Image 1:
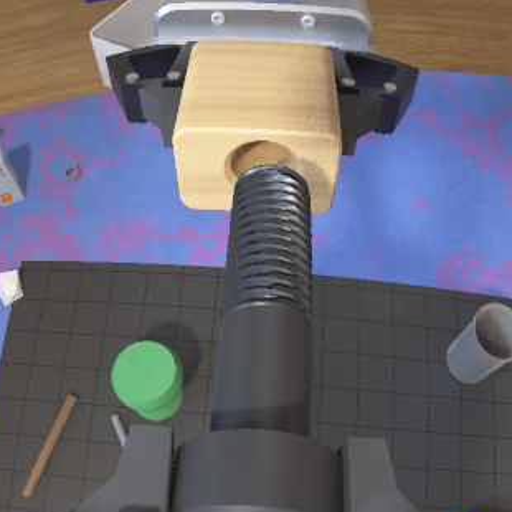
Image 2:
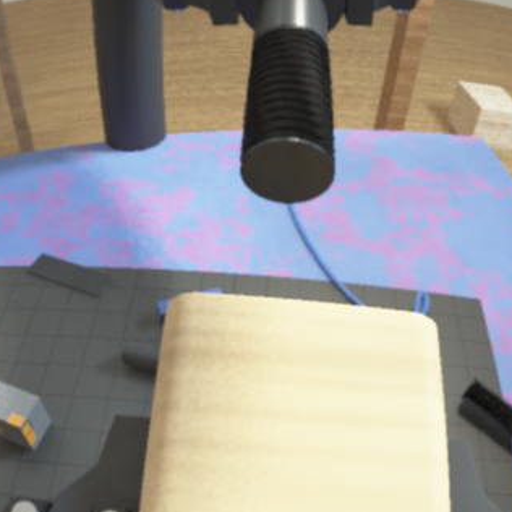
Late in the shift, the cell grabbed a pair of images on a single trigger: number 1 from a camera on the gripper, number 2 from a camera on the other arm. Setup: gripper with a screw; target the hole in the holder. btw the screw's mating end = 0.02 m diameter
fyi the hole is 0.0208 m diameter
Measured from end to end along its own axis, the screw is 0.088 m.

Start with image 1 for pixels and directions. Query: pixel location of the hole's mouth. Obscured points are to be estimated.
(263, 170)
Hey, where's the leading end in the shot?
(271, 191)
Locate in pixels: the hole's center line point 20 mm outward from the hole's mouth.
(261, 216)
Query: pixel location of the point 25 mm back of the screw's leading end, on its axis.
(269, 264)
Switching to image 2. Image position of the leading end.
(287, 175)
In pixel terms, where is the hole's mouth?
(287, 341)
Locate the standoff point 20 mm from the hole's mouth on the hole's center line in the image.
(289, 262)
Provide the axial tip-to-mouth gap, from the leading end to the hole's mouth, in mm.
28
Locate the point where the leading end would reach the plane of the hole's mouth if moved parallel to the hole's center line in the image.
(284, 287)
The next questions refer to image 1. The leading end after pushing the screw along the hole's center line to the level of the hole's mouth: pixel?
(273, 124)
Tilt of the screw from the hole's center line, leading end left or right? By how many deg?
0 deg
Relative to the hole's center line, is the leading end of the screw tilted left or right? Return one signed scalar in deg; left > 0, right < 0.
0
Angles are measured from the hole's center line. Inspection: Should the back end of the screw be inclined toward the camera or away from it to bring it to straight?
The back end should be inclined 3° away from the camera.
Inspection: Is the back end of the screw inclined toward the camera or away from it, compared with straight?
The back end is inclined 3° toward the camera.
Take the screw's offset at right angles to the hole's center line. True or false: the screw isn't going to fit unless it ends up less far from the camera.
False
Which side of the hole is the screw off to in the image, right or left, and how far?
Right, 3 mm
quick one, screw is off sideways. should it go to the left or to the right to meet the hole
to the left
